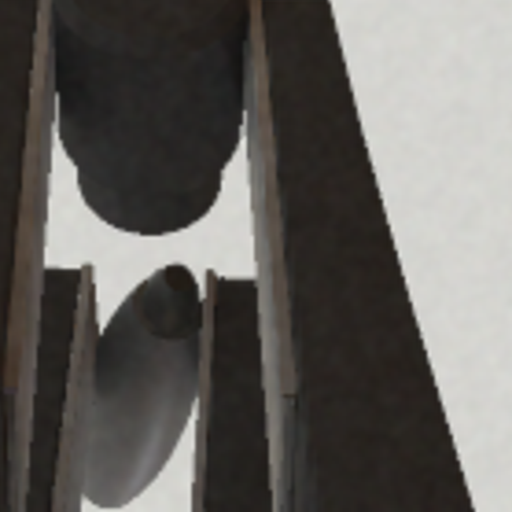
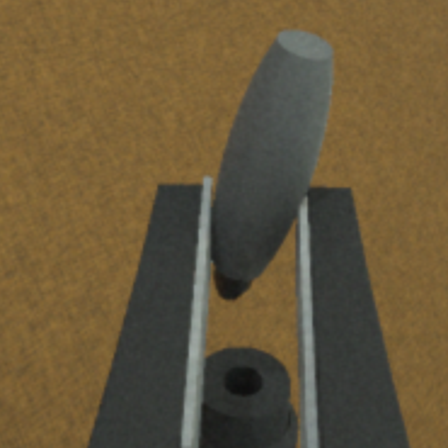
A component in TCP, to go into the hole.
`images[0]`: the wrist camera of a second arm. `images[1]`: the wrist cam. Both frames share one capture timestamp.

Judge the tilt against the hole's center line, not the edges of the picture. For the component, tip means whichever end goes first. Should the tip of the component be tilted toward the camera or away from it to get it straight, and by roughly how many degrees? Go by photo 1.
Away from the camera, 2°

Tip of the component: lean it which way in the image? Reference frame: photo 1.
Left

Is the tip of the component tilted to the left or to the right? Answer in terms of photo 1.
The tip is tilted to the right.

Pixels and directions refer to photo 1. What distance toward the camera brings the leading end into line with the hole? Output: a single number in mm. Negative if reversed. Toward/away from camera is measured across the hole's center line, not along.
-0.2

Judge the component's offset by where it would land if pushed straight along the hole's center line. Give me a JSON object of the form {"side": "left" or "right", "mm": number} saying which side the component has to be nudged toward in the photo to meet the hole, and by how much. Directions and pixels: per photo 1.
{"side": "left", "mm": 2.6}
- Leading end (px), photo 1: (178, 277)
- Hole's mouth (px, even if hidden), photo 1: (149, 174)
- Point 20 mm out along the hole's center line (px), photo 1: (149, 316)
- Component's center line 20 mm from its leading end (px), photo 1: (136, 395)
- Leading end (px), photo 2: (227, 293)
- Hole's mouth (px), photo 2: (242, 380)
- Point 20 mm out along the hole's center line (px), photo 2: (252, 253)
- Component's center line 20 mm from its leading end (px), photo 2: (269, 158)
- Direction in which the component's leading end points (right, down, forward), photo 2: [-0.25, 0.90, 0.36]
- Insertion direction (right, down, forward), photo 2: [-0.06, 0.92, 0.39]
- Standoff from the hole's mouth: 13.8 mm
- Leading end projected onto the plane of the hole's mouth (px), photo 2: (222, 379)
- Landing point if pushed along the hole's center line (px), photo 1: (180, 177)
